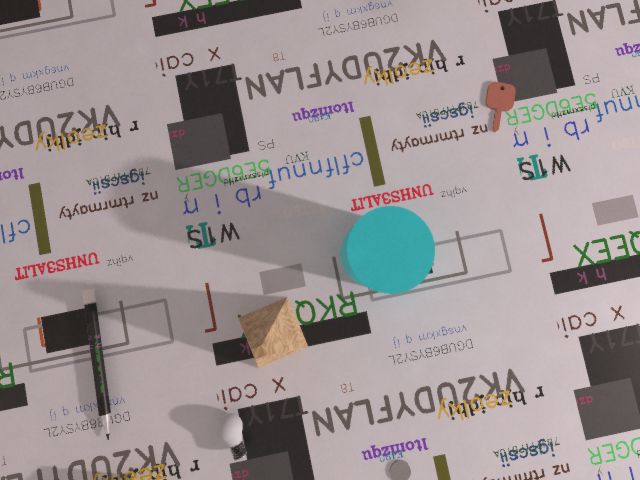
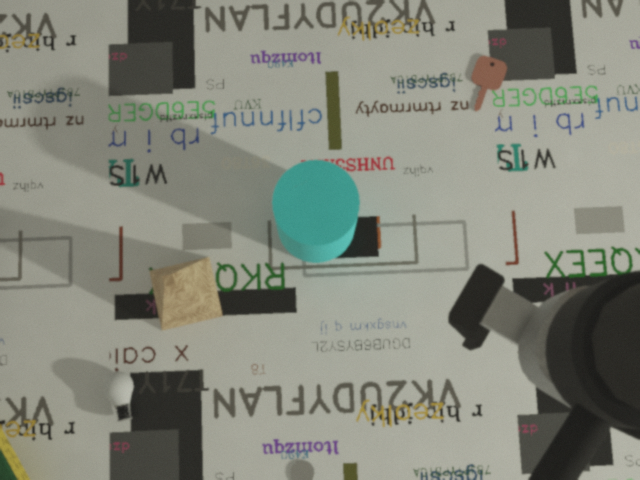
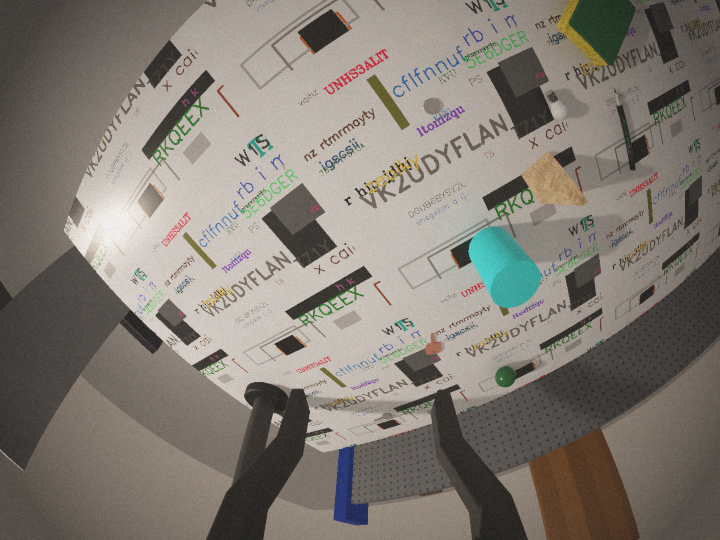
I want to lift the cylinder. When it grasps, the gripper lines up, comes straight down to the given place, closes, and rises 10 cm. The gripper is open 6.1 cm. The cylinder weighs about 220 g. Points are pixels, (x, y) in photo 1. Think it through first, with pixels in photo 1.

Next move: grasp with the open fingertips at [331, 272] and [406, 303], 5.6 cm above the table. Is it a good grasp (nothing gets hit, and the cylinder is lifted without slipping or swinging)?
Way in: clear.
The fingers overlap it by 2.8 cm from their tips.
They meet a corner or a slope.
That's too steep for friction to hold.
Answer: No
